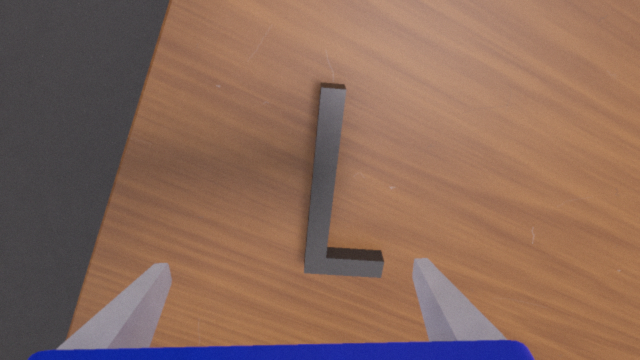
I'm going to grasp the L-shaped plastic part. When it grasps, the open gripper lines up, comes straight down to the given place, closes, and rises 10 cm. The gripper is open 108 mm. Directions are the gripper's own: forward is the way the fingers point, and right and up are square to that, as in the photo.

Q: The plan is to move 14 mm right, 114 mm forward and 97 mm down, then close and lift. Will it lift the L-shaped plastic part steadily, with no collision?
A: No.

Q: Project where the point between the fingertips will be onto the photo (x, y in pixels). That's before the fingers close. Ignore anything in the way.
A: [319, 276]
